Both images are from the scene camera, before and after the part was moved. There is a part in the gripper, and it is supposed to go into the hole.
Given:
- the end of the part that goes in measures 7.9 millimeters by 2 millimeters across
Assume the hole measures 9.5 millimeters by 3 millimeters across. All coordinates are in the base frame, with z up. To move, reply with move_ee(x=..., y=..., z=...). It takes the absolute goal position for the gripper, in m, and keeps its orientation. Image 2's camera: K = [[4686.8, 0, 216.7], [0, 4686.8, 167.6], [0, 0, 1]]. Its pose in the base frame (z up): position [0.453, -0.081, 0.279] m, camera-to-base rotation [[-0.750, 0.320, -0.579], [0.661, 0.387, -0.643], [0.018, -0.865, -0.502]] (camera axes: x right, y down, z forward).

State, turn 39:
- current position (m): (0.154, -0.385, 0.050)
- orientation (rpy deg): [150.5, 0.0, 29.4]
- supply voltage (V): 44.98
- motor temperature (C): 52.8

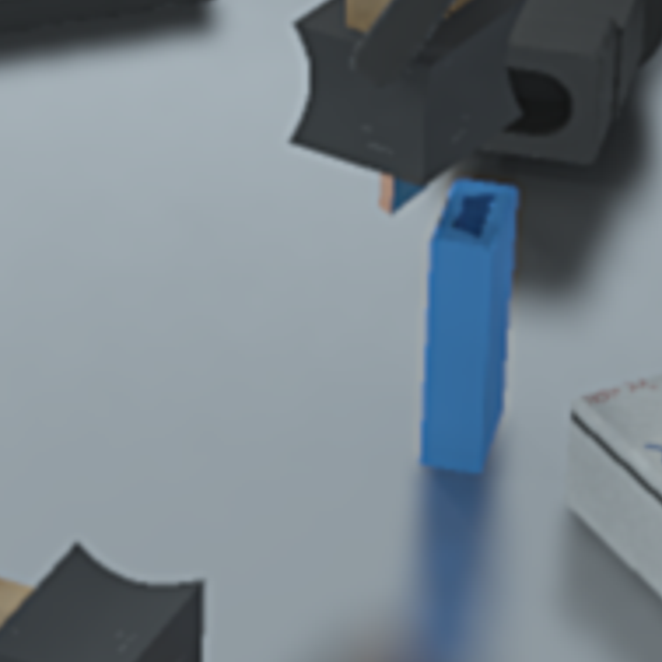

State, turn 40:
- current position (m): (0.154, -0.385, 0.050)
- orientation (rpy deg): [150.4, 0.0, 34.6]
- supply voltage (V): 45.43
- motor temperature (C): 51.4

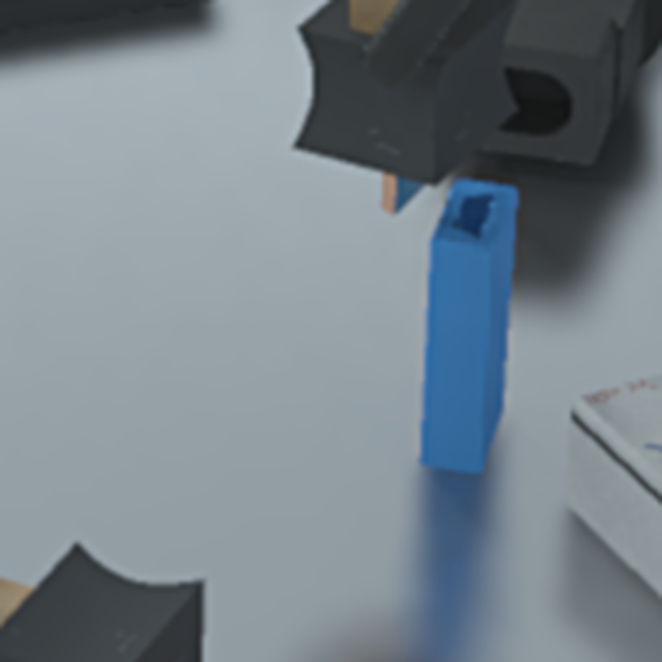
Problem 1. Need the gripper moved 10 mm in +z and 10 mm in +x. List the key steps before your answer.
Now at (0.154, -0.385, 0.050)
Move by (0.010, 0.000, 0.010)
x: 0.154 + 0.010 = 0.164
y: -0.385 + 0.000 = -0.385
z: 0.050 + 0.010 = 0.060
So: move_ee(x=0.164, y=-0.385, z=0.060)
